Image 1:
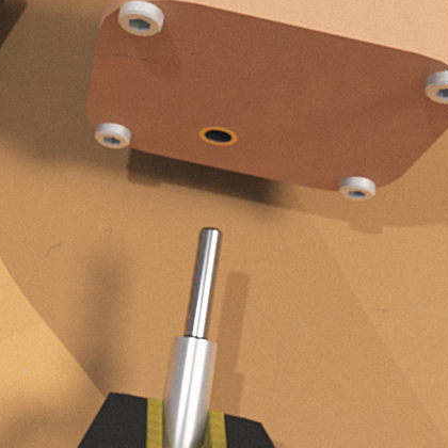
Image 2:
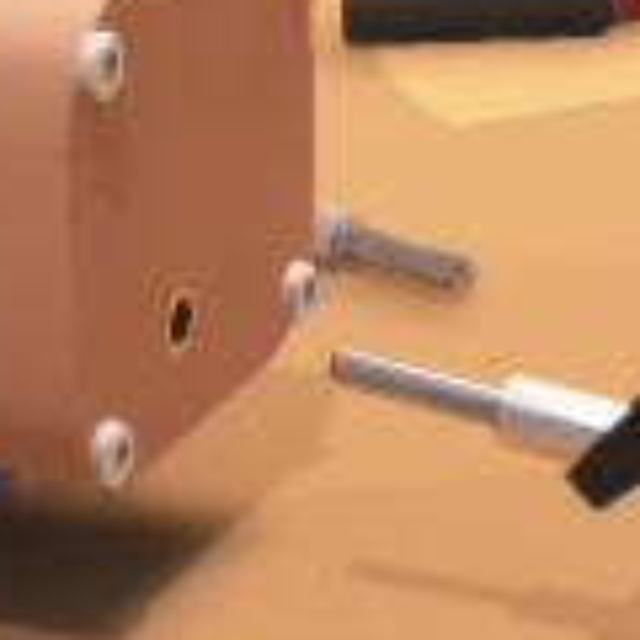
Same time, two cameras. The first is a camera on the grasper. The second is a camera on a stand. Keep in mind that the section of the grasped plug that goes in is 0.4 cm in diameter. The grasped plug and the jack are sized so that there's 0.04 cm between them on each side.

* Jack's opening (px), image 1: (218, 136)
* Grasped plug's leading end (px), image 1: (211, 229)
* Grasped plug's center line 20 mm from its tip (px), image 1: (192, 354)
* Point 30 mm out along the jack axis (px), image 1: (191, 309)
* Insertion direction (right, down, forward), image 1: [0.16, -0.85, 0.50]
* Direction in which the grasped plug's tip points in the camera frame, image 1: [0.17, -0.91, 0.39]
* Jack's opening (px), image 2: (180, 321)
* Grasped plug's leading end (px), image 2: (334, 363)
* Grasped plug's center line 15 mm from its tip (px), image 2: (478, 402)
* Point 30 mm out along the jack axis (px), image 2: (467, 365)
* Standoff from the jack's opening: 15.6 mm
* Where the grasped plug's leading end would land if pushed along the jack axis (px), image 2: (188, 340)
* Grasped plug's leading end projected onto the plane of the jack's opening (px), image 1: (224, 144)
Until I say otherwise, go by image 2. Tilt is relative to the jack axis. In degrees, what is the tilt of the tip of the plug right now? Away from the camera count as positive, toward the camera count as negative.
-4°
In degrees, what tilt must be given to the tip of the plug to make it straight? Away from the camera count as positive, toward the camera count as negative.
+4°
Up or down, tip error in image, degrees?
Up 6°
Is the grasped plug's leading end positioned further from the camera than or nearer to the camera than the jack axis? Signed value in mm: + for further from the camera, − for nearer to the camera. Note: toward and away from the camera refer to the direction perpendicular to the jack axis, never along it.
2.6
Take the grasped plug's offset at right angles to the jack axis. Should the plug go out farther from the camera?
No
